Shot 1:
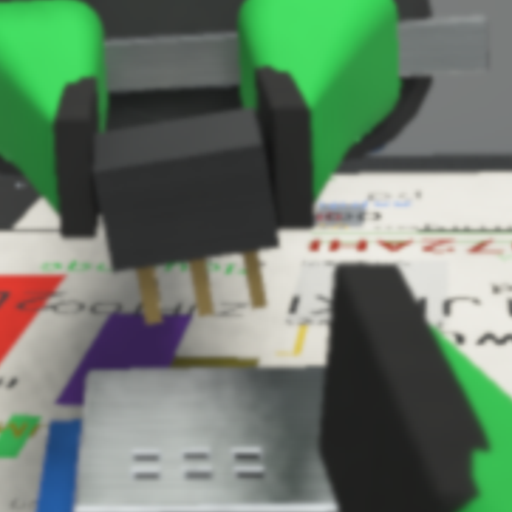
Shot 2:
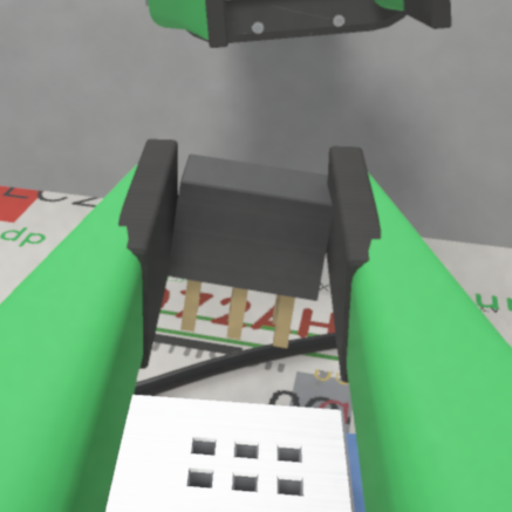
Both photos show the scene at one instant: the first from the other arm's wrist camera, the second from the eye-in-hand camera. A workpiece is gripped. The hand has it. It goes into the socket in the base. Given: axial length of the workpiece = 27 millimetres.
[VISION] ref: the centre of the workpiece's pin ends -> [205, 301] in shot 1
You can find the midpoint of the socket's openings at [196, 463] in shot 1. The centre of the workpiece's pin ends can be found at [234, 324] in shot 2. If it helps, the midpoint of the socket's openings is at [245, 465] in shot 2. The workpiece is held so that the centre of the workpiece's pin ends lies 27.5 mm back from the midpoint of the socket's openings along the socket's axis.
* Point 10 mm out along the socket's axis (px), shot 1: [193, 403]
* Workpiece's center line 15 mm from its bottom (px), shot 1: [188, 212]
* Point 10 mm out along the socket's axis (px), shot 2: [246, 419]
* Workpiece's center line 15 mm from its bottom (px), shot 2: [246, 245]
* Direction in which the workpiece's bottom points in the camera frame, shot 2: [-0.13, 0.98, 0.17]
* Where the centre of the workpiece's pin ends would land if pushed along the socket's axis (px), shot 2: [232, 453]
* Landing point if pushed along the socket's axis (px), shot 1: [214, 470]

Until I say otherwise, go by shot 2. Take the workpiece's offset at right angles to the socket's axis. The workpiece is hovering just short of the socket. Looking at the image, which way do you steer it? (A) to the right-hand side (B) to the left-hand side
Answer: A

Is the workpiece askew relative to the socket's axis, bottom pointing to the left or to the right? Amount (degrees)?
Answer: 6.9° left

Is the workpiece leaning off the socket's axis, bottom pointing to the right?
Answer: No

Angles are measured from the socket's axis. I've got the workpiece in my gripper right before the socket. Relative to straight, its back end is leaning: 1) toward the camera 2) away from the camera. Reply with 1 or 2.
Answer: 2

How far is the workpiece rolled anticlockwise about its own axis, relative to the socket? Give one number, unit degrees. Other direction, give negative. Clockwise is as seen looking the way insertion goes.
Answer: 0.0

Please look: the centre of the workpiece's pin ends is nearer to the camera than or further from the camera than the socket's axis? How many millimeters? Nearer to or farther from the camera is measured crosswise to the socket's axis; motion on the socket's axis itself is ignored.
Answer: 2.8 mm further

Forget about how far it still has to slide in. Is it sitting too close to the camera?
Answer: No

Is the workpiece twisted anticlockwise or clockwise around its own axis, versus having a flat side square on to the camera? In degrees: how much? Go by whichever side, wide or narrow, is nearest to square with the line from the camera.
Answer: 2.1° anticlockwise

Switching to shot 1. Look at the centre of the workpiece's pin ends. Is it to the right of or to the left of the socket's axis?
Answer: Right
